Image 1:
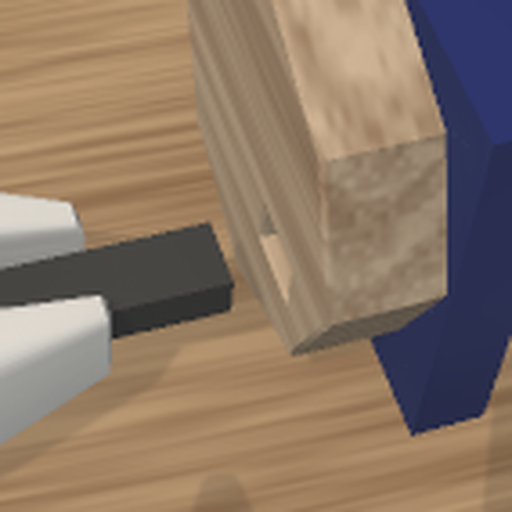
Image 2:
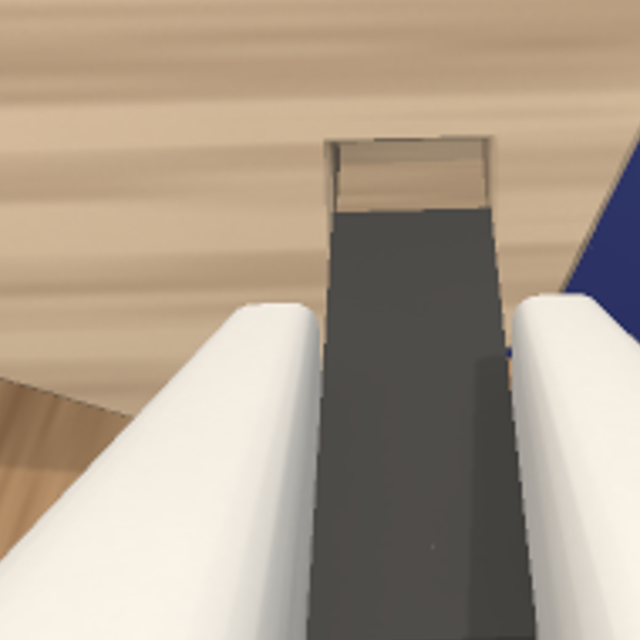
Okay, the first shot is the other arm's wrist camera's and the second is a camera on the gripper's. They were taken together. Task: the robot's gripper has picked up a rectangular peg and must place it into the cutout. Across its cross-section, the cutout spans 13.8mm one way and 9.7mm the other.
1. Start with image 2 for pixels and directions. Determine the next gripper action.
It's lined up and straight, so slide it straight in.
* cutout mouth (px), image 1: [274, 253]
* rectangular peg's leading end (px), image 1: [220, 266]
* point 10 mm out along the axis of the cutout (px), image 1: [218, 266]
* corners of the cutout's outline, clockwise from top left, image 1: [264, 204], [290, 269], [285, 301], [260, 237]
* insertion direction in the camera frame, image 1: [0.95, -0.19, 0.23]
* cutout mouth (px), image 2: [411, 193]
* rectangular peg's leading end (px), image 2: [412, 256]
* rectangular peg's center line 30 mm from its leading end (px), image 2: [418, 512]
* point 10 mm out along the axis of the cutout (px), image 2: [412, 256]
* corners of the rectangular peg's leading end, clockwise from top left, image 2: [332, 212], [491, 207], [490, 300], [335, 305]
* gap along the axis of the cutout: 0.0097 m
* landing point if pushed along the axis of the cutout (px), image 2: [411, 195]
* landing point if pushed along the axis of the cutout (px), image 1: [274, 253]
